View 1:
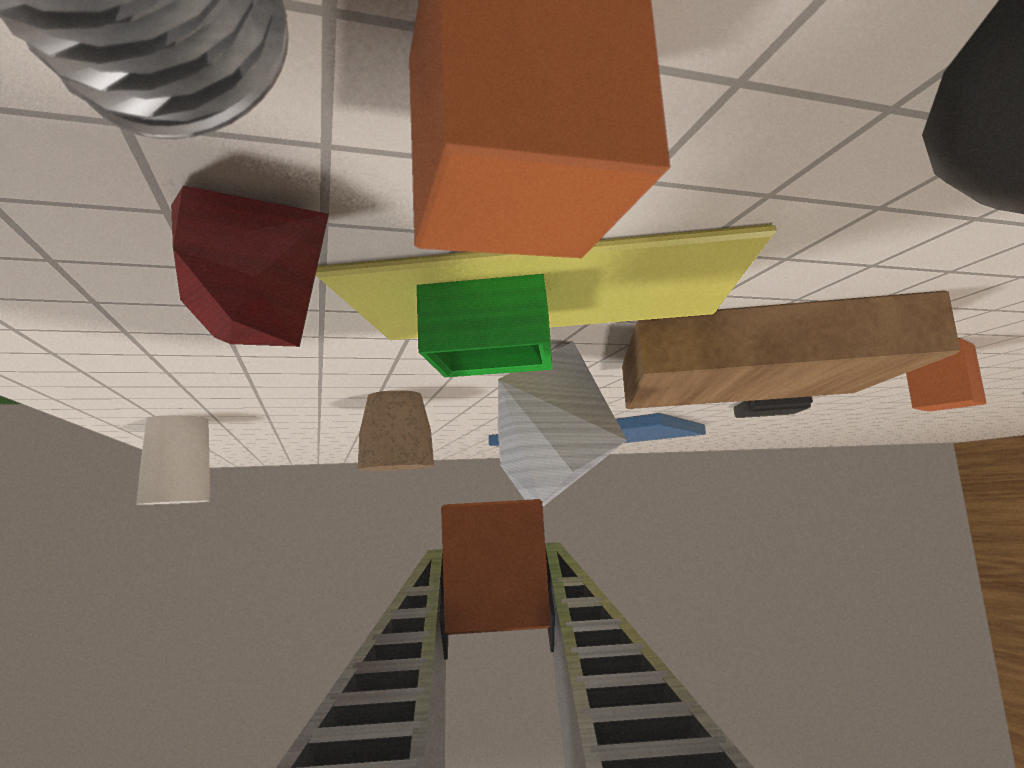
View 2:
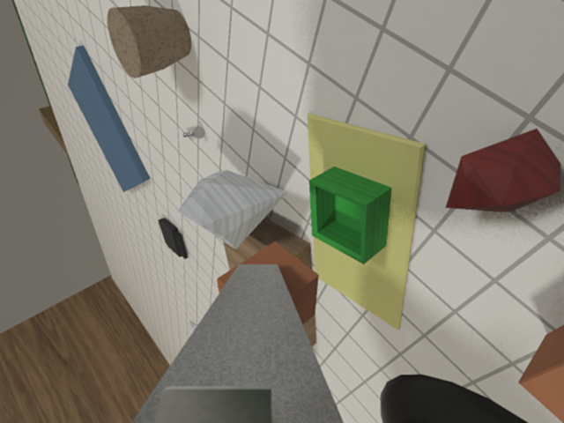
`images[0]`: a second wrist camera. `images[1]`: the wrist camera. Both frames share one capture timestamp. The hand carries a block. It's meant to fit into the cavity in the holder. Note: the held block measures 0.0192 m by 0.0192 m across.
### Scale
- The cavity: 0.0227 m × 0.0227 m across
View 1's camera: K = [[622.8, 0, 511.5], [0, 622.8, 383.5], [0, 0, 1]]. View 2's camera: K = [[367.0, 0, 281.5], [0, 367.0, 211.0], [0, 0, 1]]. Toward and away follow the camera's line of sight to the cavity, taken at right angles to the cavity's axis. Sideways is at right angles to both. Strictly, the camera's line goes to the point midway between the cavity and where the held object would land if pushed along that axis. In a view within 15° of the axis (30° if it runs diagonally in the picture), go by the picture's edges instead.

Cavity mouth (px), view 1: (491, 361)
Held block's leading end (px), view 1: (491, 501)
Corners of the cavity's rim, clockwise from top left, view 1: (431, 354), (537, 345), (542, 368), (451, 375)
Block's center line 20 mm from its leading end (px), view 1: (496, 604)
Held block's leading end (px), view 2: (296, 277)
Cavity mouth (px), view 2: (336, 222)
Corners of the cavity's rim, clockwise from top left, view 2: (313, 187), (360, 208), (358, 257), (315, 233)
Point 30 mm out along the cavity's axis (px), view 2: (278, 260)
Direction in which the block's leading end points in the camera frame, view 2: [0.73, -0.43, 0.53]
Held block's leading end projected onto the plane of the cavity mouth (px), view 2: (357, 232)
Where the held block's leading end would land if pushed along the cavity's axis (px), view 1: (484, 351)
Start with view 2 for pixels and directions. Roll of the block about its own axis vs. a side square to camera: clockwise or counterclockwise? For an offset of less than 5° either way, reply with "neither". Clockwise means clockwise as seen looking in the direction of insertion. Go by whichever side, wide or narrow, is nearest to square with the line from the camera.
Counterclockwise
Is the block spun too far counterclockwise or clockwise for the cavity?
Clockwise
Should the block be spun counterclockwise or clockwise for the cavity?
Counterclockwise
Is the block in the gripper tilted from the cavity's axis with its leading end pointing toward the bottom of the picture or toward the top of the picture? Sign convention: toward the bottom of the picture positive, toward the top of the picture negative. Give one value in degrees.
0.0
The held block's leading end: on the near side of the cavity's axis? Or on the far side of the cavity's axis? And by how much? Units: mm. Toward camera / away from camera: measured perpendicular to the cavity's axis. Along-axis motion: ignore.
Near side, 6.8 mm
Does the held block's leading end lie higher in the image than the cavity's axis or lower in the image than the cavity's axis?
Lower
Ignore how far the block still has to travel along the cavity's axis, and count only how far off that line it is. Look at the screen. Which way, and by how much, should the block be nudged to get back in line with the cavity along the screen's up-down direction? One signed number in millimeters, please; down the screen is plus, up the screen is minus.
-7.8 mm
